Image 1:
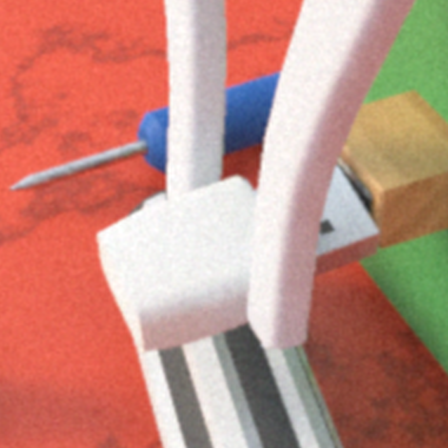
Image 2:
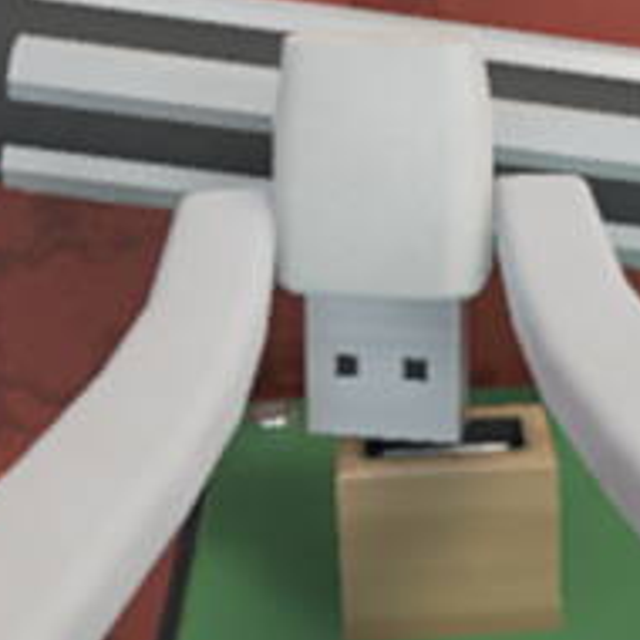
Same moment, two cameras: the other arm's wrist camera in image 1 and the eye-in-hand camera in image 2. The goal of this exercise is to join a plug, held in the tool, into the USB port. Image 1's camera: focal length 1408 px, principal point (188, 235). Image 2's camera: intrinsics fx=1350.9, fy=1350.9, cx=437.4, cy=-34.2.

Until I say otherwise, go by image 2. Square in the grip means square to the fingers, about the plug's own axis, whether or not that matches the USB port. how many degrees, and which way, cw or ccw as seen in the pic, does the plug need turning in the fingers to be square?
13° ccw
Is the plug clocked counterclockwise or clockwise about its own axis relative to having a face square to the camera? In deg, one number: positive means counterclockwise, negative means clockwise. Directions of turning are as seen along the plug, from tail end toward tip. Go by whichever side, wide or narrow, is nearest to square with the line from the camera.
-12
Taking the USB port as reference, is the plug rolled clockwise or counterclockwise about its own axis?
clockwise
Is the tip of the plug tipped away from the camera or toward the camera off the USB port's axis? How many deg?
toward, 6°
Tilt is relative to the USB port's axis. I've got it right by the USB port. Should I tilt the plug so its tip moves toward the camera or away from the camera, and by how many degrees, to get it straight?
Tip away from the camera, 6°
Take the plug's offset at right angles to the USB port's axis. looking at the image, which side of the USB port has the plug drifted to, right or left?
left
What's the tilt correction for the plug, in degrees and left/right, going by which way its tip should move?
2° right
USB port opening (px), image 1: (346, 182)
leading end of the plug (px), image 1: (357, 206)
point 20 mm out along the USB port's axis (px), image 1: (198, 227)
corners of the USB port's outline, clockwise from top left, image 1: (324, 139), (372, 195), (370, 228), (323, 171)
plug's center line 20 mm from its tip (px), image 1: (205, 262)
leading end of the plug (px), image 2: (387, 427)
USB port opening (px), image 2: (444, 436)
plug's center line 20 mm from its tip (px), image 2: (384, 176)
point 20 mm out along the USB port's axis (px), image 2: (435, 193)
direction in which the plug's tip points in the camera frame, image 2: [0.01, 1.00, 0.08]
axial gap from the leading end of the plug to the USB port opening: 0.1 cm
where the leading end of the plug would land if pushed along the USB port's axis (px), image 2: (388, 438)
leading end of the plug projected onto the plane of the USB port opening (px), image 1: (363, 204)
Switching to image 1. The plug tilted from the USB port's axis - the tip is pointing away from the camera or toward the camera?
toward
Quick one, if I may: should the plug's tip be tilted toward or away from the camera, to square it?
Away
